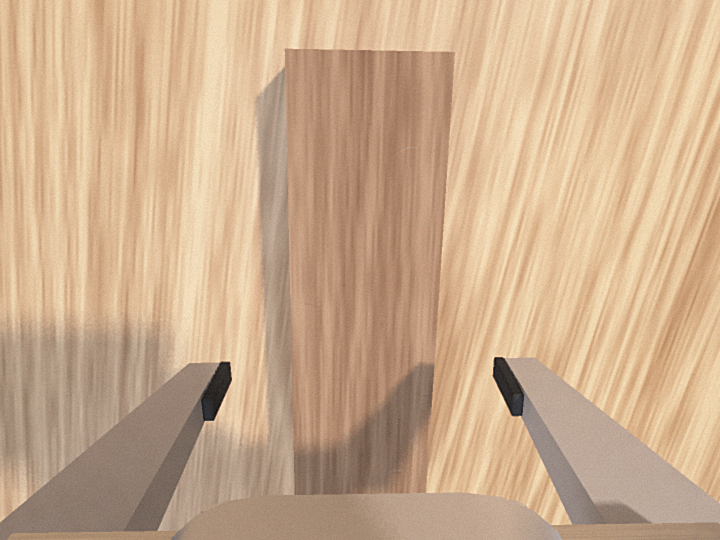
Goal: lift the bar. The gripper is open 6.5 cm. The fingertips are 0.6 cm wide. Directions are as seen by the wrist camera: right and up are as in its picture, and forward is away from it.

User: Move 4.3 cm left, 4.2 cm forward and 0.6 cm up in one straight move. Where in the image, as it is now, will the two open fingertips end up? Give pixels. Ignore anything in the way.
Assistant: (131, 326) and (329, 323)

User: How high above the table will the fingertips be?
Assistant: 1.3 cm

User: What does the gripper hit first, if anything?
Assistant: The bar
